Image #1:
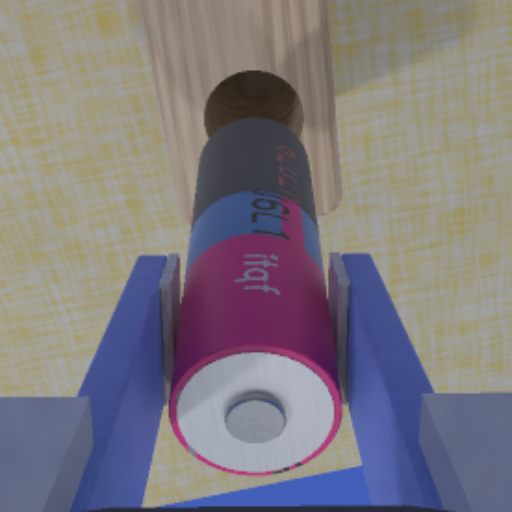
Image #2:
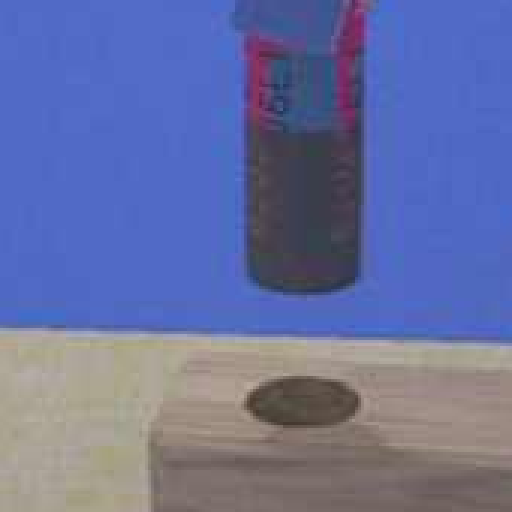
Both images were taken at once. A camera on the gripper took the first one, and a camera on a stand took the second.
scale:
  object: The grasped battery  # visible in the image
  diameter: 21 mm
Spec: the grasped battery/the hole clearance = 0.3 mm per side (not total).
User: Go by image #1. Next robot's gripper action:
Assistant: It's lined up and straight, so slide it straight in.
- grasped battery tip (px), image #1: (254, 169)
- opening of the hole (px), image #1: (253, 119)
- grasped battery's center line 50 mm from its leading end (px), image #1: (254, 320)
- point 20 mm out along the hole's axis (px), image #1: (254, 158)
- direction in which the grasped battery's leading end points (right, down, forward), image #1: [0.00, -0.55, 0.83]
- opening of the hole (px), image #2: (303, 401)
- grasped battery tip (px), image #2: (303, 274)
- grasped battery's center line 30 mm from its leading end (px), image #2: (304, 114)
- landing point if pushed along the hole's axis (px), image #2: (304, 401)
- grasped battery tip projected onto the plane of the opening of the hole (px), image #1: (253, 118)
